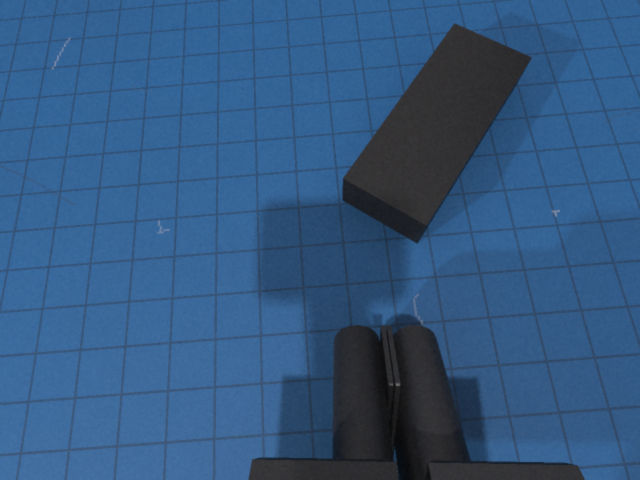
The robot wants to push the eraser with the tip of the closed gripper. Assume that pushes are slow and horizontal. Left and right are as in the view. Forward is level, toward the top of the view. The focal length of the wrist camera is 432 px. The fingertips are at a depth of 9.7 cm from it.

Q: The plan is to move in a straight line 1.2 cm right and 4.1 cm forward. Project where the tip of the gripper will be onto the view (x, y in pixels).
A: [422, 196]

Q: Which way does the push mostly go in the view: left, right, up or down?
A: up

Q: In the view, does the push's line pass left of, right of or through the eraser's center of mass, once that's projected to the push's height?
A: Through it

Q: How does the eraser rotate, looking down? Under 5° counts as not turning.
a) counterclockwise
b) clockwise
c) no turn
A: c

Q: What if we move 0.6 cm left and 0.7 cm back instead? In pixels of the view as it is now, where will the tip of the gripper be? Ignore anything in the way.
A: [355, 397]
